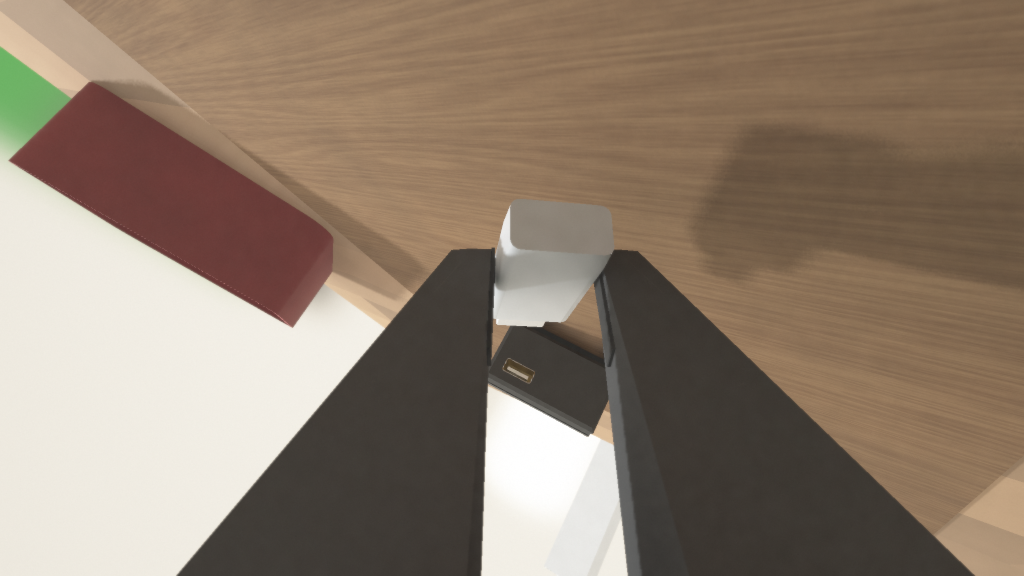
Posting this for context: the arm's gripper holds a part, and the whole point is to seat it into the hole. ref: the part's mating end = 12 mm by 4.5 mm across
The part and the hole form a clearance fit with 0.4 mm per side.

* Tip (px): [519, 317]
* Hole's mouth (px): [518, 370]
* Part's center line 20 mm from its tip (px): [533, 287]
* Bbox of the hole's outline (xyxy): [502, 358, 534, 383]
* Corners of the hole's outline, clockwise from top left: [508, 358], [534, 372], [529, 383], [502, 369]
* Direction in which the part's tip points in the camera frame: [-0.14, 0.40, 0.91]
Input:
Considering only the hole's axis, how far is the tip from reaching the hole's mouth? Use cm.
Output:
Can't tell exactly when looking along the axis: about 6.80 to 9.00 cm. A look from the side would help.
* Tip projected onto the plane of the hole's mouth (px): [516, 374]
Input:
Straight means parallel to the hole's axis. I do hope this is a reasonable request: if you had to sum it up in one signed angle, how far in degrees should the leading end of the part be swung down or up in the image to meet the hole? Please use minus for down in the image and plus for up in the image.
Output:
+3.9°
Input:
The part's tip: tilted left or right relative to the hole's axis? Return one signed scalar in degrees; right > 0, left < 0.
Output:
-8.3
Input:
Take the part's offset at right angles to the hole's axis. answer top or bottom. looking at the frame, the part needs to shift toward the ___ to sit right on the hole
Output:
top
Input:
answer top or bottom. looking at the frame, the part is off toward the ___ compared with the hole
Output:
bottom
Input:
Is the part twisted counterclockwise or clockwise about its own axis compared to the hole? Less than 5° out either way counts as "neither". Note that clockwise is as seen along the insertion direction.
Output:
Counterclockwise
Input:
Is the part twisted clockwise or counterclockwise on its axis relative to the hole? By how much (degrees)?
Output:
27.5° counterclockwise
